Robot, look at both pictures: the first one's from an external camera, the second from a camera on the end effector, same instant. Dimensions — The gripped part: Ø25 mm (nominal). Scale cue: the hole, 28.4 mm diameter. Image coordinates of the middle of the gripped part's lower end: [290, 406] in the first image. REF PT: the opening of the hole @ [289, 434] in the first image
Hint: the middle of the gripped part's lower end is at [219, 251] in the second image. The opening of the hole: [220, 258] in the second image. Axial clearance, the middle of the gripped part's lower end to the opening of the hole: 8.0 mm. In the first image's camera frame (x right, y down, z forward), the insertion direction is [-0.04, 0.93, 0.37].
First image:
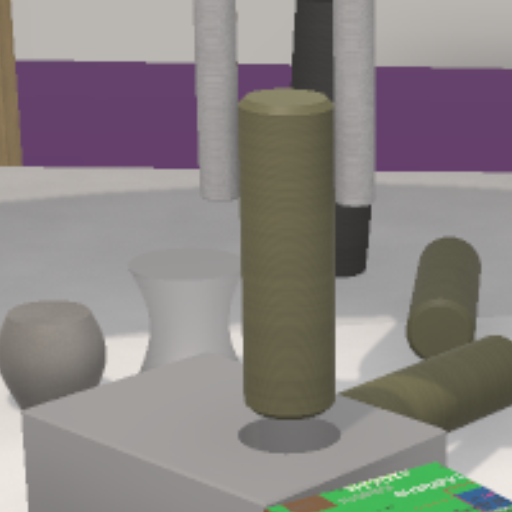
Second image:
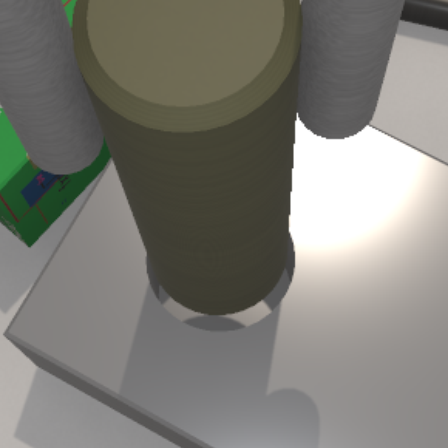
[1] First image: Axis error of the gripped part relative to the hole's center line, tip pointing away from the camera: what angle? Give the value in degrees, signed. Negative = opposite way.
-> 0.5

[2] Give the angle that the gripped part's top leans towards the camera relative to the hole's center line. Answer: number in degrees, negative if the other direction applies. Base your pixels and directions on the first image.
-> 0.5

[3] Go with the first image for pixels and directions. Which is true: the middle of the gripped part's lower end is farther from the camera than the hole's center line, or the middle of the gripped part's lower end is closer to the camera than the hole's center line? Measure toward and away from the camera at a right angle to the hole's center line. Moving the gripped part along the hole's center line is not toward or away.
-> Farther

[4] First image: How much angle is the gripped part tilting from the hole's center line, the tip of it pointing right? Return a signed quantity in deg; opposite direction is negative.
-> -0.2

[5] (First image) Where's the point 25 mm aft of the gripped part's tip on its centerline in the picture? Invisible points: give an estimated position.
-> [289, 319]

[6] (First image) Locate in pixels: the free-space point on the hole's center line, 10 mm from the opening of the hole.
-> [289, 400]

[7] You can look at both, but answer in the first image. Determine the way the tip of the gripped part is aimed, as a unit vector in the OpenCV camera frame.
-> [-0.04, 0.92, 0.38]

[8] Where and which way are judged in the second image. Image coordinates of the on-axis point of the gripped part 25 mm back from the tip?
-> [212, 205]

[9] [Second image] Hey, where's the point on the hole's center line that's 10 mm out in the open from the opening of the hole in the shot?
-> [218, 243]

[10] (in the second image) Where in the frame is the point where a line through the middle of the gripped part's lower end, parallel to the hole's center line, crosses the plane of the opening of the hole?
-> [220, 263]

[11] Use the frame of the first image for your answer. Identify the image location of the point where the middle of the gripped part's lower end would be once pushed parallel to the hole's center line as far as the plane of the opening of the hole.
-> [290, 433]
